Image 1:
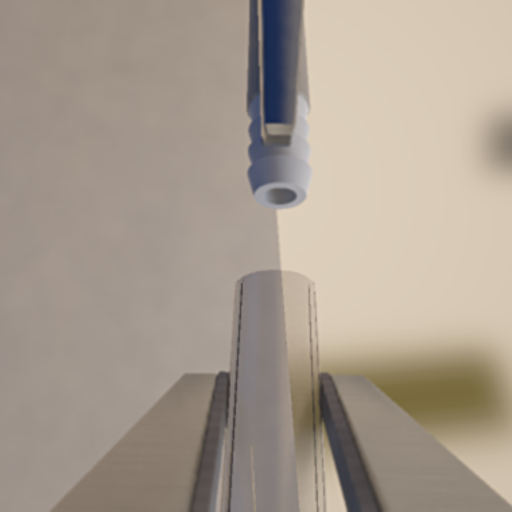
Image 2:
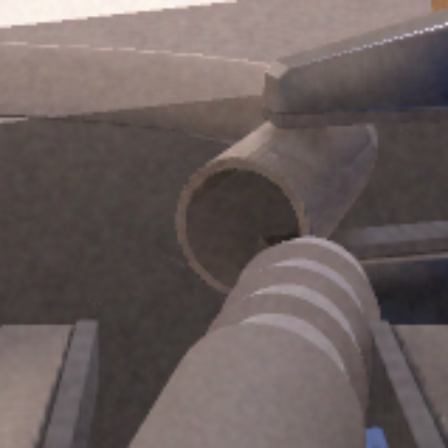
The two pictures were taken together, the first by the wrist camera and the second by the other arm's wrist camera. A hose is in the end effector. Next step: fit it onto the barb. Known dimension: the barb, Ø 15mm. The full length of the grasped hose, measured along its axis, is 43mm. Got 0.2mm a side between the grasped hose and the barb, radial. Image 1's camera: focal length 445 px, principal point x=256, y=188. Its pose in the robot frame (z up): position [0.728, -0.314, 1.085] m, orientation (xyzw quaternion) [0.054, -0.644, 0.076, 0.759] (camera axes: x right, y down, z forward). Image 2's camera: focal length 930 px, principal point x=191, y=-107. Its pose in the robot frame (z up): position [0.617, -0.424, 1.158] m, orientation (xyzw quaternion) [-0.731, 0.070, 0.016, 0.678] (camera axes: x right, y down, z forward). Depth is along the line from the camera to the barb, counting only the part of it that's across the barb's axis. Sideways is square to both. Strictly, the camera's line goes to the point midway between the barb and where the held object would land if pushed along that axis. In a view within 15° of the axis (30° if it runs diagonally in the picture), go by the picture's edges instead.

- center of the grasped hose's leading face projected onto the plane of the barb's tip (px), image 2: x=206, y=281
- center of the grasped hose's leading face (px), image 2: x=241, y=229

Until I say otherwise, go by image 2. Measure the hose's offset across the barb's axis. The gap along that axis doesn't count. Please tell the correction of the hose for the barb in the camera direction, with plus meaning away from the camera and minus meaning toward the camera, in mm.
-5.7 mm

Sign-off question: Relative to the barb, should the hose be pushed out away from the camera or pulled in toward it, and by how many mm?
In toward the camera, 5.7 mm
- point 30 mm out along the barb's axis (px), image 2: x=349, y=202
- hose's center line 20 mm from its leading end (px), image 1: x=274, y=381
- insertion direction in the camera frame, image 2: [-0.28, 0.00, -0.96]
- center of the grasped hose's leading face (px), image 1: x=275, y=287

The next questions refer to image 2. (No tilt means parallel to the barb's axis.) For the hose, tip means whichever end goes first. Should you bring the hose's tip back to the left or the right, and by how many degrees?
The right, 5°

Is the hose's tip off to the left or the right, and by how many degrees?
The left, 5°
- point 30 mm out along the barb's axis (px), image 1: x=283, y=334
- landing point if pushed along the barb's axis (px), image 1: x=274, y=221
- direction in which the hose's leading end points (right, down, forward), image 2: [-0.36, -0.03, -0.93]
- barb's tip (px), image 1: x=280, y=196
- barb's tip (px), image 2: x=314, y=291
